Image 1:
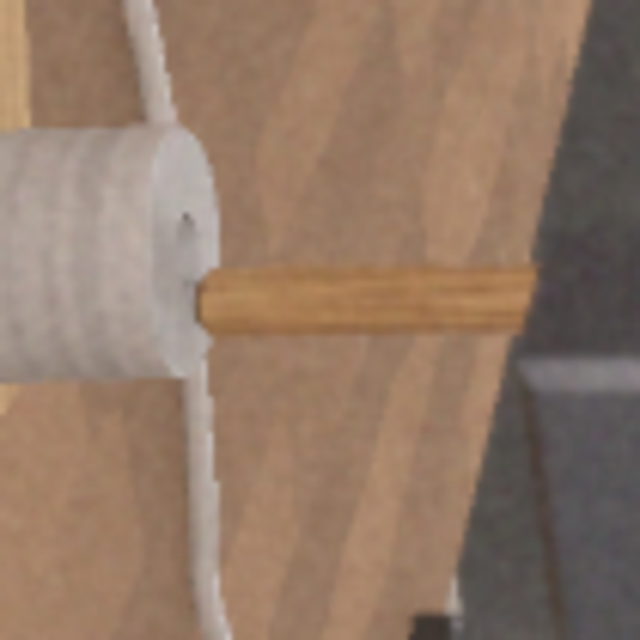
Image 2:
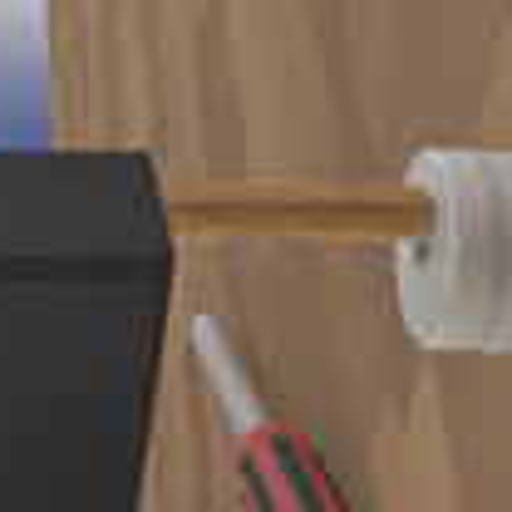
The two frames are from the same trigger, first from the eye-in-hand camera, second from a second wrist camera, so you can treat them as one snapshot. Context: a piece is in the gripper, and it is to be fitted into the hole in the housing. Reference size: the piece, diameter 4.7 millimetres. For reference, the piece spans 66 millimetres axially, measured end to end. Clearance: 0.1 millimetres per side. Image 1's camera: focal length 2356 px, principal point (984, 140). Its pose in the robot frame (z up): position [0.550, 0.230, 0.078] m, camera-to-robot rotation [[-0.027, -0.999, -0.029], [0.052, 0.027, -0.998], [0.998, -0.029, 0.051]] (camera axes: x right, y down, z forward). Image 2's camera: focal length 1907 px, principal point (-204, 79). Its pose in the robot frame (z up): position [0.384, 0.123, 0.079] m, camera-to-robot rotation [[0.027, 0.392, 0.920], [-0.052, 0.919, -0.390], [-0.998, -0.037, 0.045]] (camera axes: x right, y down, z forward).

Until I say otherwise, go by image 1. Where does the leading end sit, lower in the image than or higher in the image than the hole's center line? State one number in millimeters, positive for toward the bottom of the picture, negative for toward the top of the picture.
3.5

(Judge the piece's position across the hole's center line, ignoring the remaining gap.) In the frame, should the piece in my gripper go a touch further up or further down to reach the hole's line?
up
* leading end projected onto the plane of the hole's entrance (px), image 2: (432, 213)
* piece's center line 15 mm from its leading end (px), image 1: (424, 299)
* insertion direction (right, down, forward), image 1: [-1.00, 0.03, -0.05]
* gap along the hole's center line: 0.2 mm
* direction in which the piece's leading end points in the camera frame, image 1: [-1.00, 0.01, -0.02]
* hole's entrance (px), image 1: (187, 251)
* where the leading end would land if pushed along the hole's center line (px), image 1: (197, 302)
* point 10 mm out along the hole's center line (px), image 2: (302, 243)
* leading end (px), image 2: (429, 213)
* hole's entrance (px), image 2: (422, 248)
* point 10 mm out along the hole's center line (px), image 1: (340, 246)

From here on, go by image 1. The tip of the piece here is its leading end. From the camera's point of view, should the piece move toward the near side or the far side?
Toward the near side.

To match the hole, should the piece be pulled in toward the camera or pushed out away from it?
Pulled in
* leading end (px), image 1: (200, 302)

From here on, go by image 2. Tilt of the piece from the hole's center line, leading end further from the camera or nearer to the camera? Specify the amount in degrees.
2° further

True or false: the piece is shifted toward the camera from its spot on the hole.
True

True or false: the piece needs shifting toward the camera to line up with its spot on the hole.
False
